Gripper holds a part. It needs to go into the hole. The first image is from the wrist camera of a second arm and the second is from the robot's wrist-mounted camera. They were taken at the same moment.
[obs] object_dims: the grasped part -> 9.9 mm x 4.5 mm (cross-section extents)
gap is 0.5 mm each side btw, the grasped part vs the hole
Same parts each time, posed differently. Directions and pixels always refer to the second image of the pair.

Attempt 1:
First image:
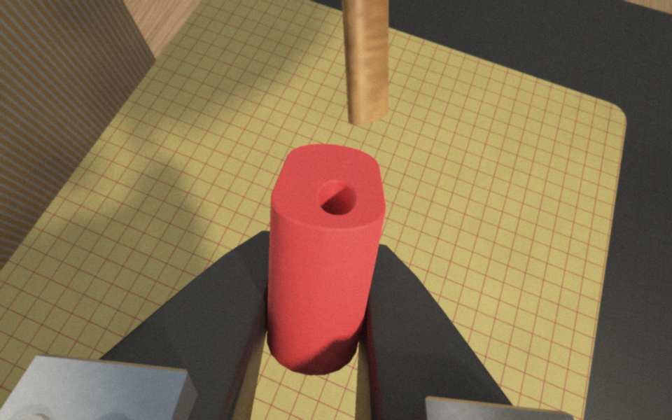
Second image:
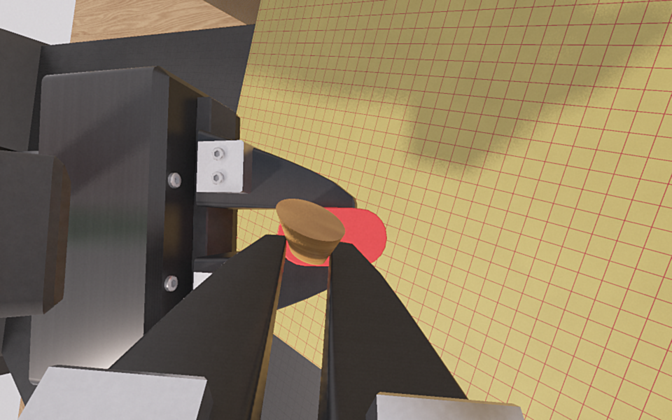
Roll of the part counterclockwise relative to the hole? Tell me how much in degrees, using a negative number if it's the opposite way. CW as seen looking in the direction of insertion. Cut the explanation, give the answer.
-22

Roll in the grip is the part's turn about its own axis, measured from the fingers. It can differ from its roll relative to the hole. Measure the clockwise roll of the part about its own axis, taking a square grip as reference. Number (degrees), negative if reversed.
+17

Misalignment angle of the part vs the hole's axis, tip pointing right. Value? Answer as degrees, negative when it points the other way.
-3

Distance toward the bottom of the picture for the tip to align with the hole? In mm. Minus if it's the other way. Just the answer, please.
-3

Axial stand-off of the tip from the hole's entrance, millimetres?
13 mm

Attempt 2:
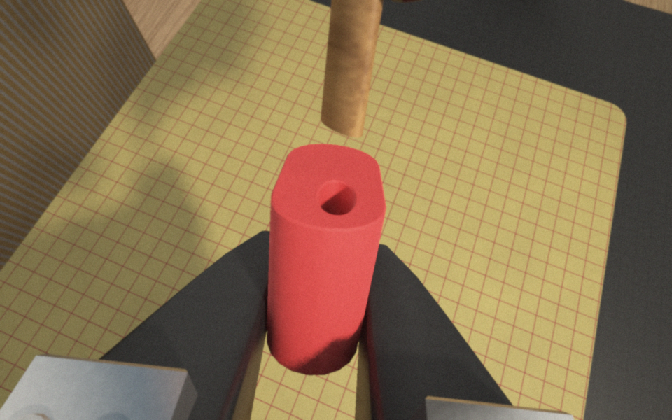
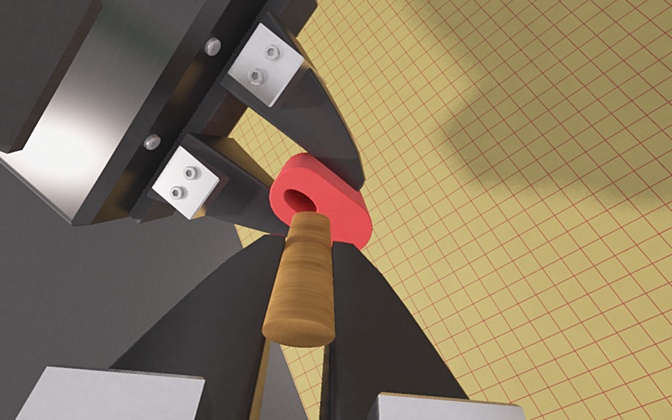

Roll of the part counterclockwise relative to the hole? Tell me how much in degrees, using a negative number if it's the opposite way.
+31

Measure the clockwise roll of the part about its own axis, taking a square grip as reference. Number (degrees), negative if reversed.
0

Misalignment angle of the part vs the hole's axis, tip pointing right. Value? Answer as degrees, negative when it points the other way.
0

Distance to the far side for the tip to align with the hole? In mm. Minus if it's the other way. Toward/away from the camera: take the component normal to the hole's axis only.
-1

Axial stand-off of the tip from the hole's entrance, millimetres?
10 mm

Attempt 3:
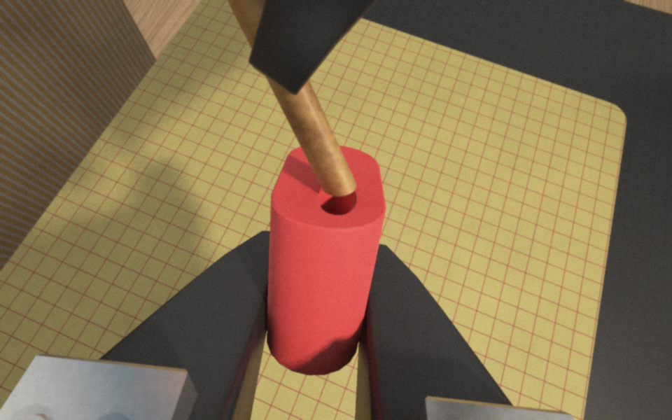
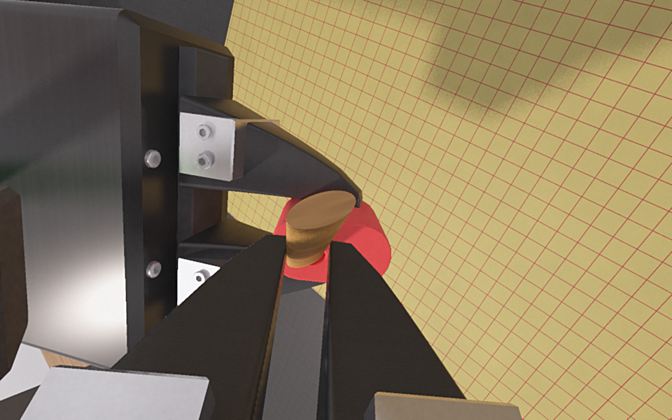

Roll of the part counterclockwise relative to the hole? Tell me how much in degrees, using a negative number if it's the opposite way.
+26

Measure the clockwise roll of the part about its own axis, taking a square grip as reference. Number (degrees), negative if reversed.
-26

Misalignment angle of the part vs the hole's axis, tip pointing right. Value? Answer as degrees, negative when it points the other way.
-2

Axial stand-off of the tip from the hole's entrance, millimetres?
2 mm

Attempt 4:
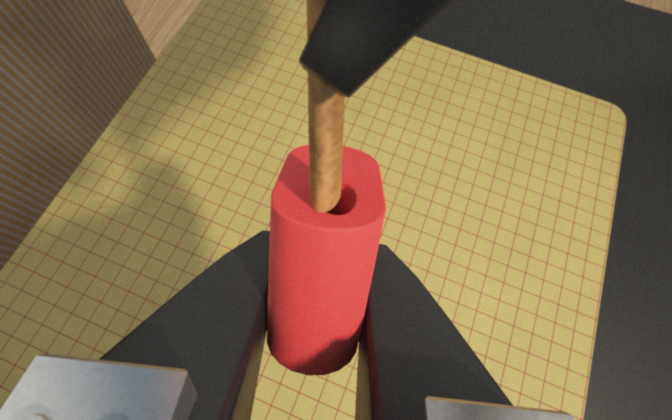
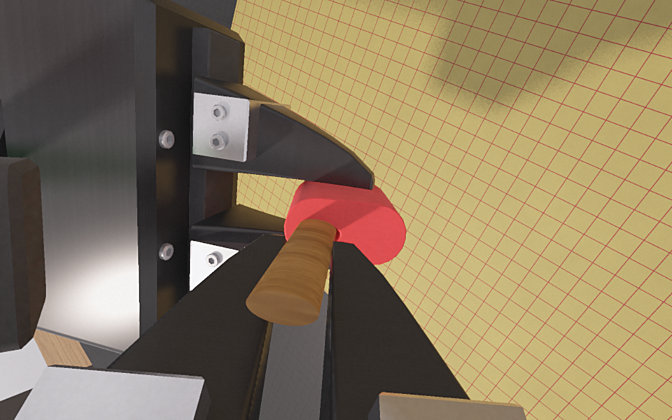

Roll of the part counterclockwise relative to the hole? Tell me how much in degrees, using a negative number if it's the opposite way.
-4

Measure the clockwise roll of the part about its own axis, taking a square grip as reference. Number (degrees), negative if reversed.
+4

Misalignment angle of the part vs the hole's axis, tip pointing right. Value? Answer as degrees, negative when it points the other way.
+5

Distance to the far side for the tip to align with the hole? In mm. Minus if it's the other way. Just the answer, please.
+2

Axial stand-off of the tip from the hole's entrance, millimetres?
1 mm

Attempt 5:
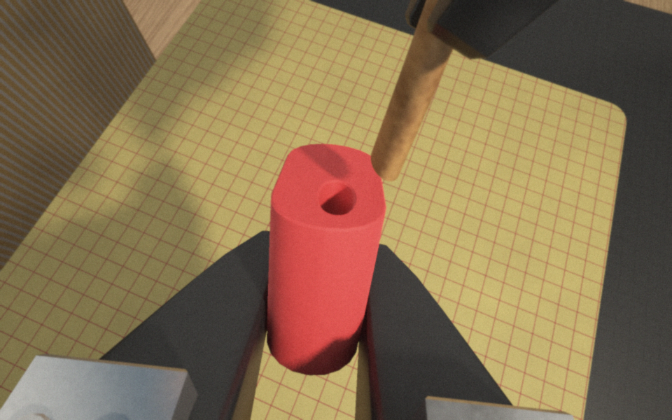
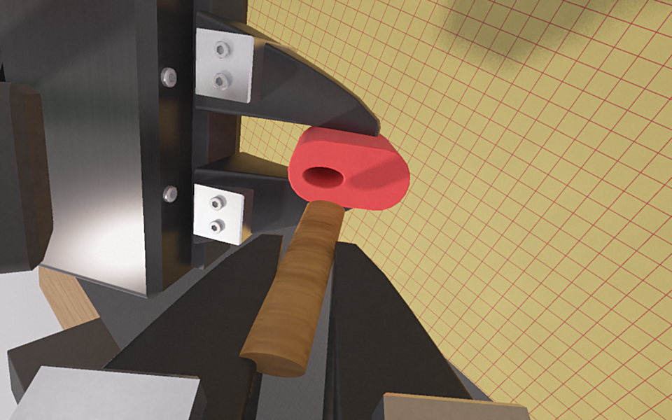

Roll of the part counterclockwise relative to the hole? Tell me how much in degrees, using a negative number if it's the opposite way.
+1

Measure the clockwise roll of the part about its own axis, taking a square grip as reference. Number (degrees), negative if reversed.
-1

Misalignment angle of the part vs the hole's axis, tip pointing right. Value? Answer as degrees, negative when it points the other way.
+9

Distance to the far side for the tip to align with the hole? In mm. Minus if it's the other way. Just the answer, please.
-7

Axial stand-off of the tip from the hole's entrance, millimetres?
6 mm
